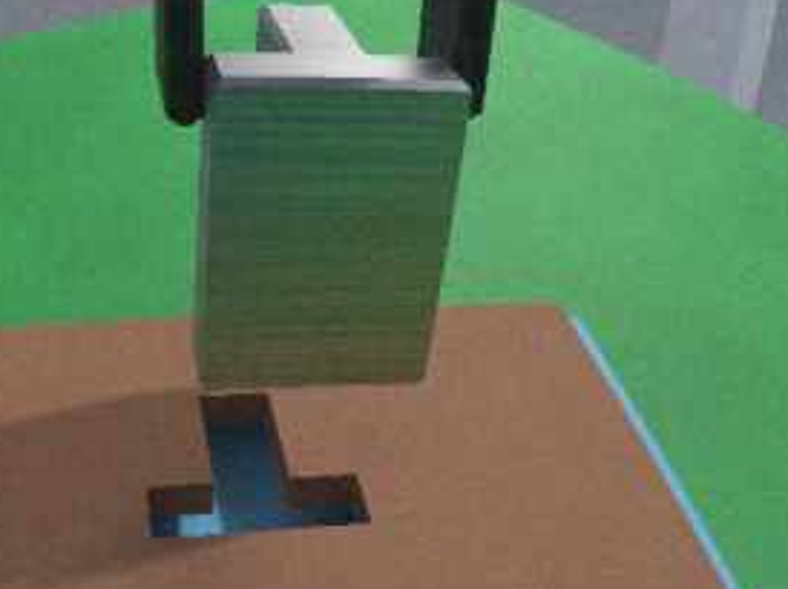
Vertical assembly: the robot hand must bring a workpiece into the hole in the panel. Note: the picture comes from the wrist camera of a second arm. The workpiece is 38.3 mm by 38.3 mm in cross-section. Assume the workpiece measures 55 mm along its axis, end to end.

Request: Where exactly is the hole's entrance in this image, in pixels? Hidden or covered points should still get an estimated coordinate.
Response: (247, 457)
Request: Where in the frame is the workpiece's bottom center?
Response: (293, 329)
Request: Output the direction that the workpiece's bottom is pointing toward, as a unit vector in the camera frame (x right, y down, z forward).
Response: [-0.02, 0.77, 0.64]
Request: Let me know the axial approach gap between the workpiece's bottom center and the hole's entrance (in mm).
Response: 22.9 mm
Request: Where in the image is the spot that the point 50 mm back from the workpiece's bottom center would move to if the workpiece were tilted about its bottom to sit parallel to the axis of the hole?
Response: (311, 70)
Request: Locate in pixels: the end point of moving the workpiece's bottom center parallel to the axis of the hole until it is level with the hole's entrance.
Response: (285, 426)
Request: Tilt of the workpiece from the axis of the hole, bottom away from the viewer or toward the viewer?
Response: toward
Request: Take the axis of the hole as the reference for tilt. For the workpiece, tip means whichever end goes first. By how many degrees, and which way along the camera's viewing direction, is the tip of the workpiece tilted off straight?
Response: 2° toward the camera
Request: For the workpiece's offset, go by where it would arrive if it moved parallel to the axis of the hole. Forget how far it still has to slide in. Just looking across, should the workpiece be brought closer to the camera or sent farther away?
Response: closer
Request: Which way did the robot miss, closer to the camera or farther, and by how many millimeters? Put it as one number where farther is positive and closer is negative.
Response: +9.9 mm
